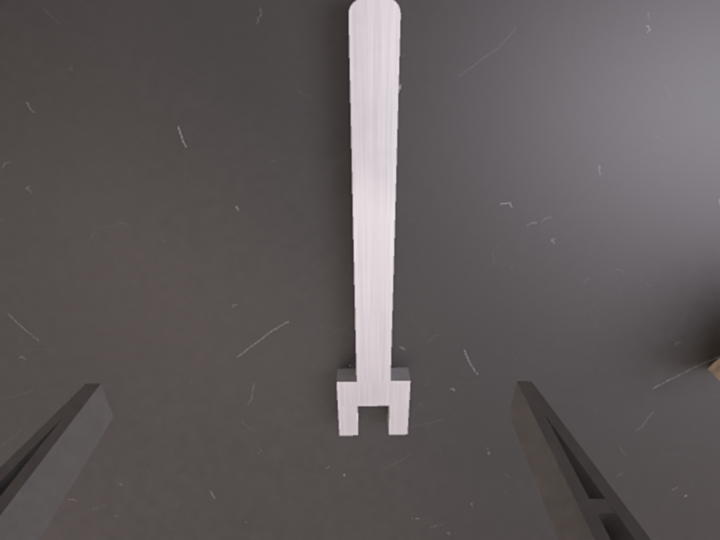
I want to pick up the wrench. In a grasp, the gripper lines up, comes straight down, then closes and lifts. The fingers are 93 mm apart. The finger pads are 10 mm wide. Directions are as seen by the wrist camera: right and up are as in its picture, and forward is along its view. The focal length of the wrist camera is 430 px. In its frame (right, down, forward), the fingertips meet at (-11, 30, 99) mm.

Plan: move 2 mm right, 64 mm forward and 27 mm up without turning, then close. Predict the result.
It's held firmly, and lifts cleanly.

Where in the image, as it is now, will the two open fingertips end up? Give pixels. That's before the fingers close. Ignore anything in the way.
(213, 276) and (459, 276)
